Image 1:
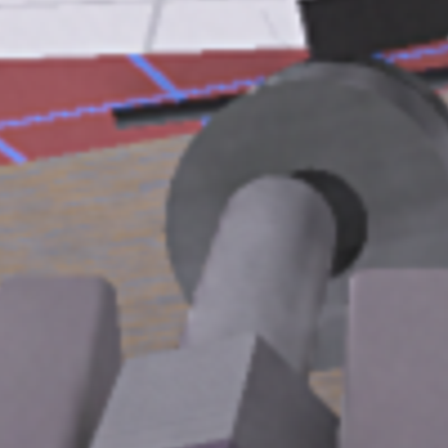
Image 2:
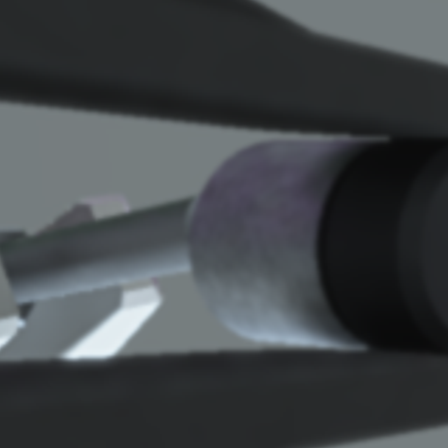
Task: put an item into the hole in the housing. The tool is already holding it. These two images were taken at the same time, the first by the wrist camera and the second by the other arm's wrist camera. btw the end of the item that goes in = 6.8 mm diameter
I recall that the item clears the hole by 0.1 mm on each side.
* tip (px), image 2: x=215, y=227
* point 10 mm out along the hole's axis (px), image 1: x=295, y=246
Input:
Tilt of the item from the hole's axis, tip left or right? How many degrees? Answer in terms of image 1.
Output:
2° left
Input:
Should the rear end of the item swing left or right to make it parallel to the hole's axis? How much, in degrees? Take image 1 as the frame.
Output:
2° left
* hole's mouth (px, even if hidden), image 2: x=276, y=240
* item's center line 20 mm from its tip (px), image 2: x=92, y=254
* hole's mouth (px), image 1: x=311, y=226
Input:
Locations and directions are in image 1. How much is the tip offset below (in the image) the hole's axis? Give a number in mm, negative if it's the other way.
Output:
-0.8
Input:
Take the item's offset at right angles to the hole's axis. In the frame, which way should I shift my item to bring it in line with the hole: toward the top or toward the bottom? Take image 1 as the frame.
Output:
bottom
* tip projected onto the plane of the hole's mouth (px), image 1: x=294, y=213
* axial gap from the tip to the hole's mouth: 10.0 mm
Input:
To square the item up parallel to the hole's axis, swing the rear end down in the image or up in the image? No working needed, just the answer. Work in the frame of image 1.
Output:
up
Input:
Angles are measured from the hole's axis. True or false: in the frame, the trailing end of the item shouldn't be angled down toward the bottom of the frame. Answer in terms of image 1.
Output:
True
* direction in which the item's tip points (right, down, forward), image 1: [0.02, -0.24, 0.97]
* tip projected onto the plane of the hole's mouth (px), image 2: x=285, y=229
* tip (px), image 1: x=277, y=233
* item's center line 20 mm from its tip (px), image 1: x=250, y=337
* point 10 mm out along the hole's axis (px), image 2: x=207, y=238
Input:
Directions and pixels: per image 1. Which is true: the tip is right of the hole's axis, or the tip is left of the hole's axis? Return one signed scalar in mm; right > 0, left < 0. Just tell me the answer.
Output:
-1.0
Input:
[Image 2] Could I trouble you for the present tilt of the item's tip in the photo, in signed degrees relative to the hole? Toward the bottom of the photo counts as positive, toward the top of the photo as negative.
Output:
-9°
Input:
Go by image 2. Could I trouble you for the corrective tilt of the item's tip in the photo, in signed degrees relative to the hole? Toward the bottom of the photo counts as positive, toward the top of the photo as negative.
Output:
+9°
